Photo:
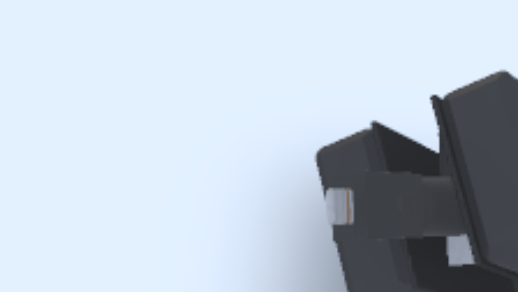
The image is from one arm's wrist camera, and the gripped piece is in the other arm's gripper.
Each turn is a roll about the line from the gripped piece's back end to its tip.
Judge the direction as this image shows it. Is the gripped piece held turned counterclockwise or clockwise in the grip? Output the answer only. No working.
Clockwise
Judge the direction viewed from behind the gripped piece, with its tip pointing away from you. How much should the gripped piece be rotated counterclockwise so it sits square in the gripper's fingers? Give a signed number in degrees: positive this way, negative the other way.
-17
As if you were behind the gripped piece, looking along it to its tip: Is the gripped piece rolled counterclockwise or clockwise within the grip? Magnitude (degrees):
17° counterclockwise
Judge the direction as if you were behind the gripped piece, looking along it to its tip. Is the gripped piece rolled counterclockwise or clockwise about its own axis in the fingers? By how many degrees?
17° counterclockwise
